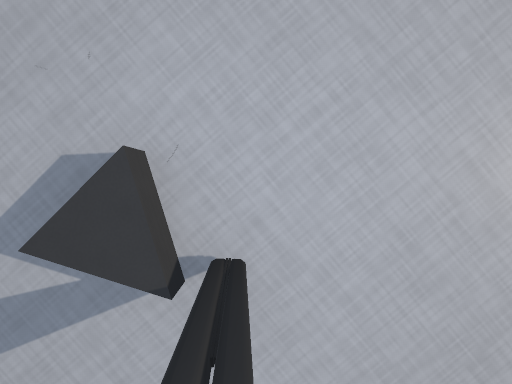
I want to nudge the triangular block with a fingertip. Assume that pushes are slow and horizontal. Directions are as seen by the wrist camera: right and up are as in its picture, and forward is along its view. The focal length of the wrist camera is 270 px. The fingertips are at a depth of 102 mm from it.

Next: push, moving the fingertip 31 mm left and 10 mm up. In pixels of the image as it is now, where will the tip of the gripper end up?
(147, 234)

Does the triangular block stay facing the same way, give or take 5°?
No
